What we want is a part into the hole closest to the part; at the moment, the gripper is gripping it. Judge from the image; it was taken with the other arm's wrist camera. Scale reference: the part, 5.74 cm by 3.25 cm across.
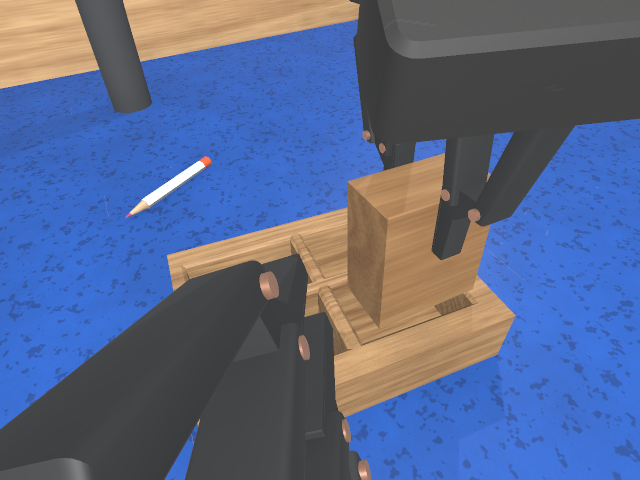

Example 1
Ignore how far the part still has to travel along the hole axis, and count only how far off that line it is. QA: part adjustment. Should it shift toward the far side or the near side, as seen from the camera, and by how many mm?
Near side, 3.6 mm

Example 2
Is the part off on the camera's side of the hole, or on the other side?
the other side

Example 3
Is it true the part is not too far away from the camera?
No

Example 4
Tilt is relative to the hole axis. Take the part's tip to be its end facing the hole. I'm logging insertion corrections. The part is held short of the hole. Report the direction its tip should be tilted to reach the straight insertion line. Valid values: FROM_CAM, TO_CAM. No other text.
FROM_CAM

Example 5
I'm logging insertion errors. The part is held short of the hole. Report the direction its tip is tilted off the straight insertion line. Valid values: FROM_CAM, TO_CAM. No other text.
TO_CAM

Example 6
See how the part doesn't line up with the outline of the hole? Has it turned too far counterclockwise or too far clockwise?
counterclockwise

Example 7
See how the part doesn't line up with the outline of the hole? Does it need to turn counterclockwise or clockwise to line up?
clockwise

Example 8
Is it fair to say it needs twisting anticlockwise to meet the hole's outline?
No

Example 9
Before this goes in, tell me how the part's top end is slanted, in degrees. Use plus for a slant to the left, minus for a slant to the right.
+2°

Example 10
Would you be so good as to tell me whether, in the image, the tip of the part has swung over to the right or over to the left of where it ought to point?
It has swung 2° over to the right.

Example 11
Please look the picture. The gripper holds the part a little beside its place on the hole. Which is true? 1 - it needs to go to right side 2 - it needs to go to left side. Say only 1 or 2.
2

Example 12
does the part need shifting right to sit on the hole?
no

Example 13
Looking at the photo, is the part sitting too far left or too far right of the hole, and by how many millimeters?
Too far right, 4.0 mm
